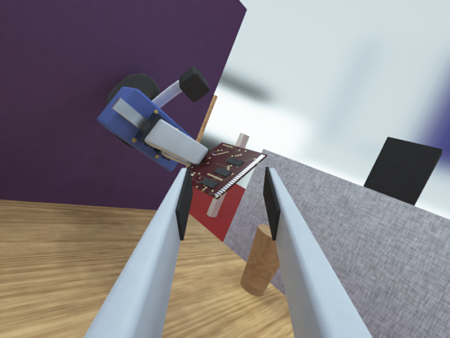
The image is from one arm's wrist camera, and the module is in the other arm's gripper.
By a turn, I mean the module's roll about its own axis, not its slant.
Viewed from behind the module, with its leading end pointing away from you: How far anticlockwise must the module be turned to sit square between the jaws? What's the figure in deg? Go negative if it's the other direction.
-25
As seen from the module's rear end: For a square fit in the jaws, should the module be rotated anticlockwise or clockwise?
Clockwise
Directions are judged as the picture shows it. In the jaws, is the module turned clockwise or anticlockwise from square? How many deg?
25° clockwise
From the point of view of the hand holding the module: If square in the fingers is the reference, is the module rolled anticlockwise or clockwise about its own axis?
Anticlockwise
